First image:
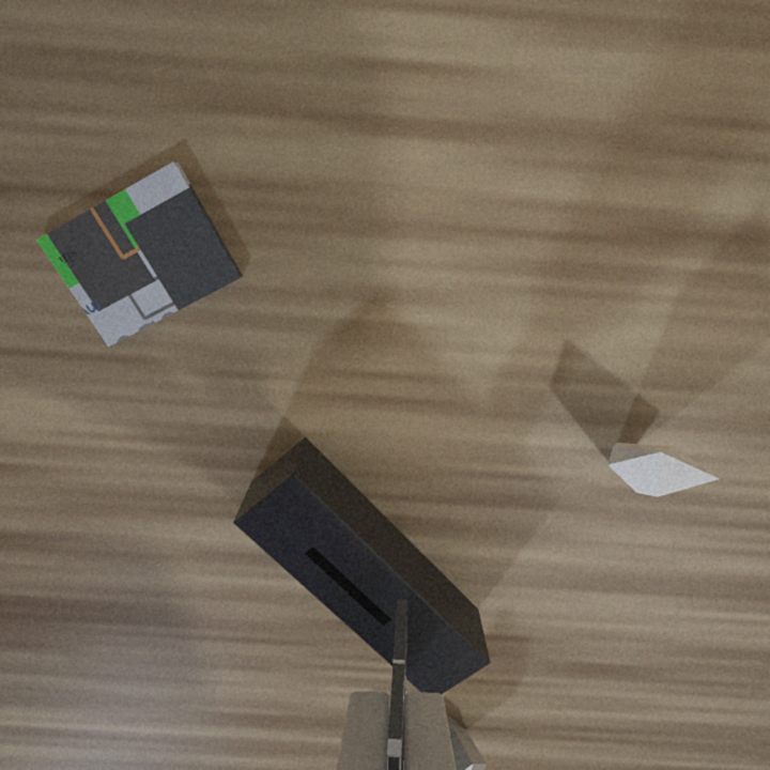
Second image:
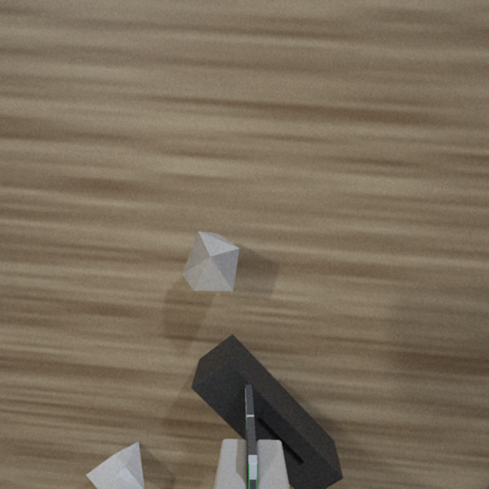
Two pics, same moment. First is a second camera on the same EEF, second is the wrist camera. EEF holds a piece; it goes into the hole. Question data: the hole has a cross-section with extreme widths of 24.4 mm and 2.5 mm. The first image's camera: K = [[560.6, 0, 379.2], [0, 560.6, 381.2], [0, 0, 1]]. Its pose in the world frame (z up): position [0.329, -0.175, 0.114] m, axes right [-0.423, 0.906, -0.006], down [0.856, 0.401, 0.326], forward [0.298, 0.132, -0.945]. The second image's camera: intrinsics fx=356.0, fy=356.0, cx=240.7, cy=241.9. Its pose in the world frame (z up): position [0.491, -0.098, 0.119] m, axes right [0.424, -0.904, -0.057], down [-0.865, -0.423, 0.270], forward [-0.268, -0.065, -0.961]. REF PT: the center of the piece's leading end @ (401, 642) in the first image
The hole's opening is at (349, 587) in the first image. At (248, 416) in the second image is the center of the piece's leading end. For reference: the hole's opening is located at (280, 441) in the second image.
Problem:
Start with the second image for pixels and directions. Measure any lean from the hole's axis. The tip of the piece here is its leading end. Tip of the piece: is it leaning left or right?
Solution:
Left.
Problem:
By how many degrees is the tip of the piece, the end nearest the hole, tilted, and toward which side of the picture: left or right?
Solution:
4° to the left
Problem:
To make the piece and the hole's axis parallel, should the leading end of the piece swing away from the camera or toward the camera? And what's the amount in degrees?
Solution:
Toward, 4°
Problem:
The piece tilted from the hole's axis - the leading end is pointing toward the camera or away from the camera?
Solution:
Away
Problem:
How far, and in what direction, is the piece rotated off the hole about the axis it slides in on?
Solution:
41 degrees clockwise
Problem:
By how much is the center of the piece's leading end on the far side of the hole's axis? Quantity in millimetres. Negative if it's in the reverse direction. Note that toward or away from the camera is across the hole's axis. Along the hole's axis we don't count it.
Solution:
-12
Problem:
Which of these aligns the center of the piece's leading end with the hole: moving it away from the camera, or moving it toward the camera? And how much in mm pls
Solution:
Away, 12 mm
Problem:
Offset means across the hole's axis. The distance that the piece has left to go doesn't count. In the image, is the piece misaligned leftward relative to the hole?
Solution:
Yes
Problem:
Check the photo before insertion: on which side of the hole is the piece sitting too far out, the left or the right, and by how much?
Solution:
The left, 11 mm
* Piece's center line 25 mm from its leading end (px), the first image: (396, 761)
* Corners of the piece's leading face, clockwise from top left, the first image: (397, 598), (407, 598), (406, 683), (396, 682)
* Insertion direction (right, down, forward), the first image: [0.01, -0.33, 0.95]
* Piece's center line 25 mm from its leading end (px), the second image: (251, 480)
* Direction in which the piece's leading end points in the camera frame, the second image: [-0.01, -0.21, 0.98]
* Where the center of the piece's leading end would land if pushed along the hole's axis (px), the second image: (248, 411)
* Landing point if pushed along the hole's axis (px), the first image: (401, 634)
